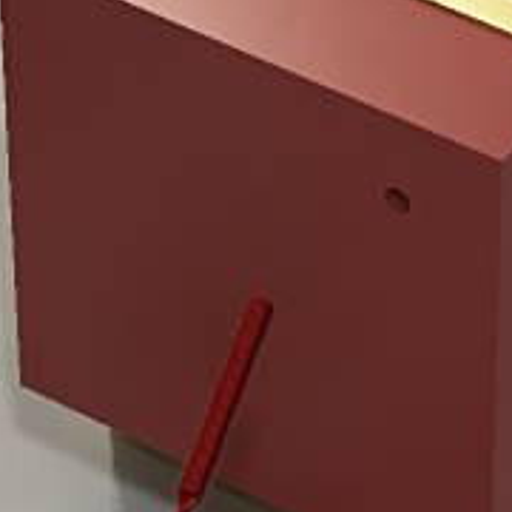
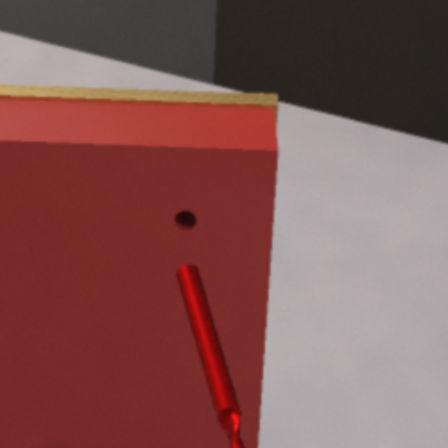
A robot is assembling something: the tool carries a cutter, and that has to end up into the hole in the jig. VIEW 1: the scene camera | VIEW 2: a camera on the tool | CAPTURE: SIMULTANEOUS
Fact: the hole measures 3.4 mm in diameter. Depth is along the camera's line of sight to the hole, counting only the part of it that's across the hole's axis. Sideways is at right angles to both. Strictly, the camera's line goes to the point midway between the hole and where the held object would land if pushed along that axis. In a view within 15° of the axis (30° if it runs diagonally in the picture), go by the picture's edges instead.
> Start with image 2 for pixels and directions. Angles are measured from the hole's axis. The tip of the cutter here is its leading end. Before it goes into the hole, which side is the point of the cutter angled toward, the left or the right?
It's angled toward the left.
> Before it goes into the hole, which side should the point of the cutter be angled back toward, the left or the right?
It should be angled back toward the right.
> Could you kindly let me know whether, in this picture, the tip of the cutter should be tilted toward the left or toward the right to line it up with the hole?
The tip should be tilted toward the right.
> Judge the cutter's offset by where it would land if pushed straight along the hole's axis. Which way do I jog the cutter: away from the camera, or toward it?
away
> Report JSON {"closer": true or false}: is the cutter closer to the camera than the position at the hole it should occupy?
{"closer": true}
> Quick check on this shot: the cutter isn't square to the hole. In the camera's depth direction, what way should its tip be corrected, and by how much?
Away from the camera, 20°
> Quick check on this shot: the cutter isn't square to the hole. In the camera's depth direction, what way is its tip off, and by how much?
Toward the camera, 20°
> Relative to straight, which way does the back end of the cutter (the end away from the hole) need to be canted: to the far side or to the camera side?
Camera side
